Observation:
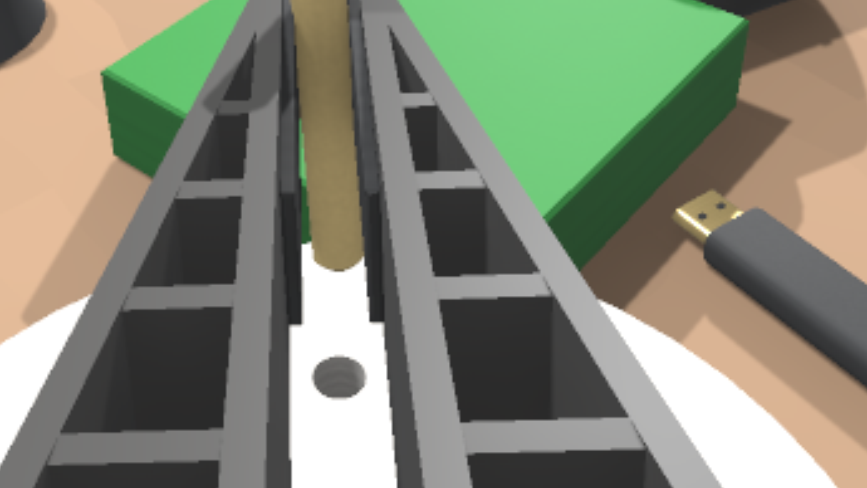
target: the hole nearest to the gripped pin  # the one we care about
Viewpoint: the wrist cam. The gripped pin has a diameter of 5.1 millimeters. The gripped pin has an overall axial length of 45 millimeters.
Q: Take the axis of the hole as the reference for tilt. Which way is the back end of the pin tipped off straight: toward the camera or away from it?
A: The back end is tipped away from the camera.

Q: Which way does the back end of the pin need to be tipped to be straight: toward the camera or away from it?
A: The back end needs to be tipped toward the camera.

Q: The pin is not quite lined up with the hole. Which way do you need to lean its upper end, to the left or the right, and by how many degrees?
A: To the right, 1.6°

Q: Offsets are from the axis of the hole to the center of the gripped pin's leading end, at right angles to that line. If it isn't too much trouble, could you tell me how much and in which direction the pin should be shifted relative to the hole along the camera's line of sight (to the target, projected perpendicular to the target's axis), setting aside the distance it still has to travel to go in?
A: 3 mm away from the camera
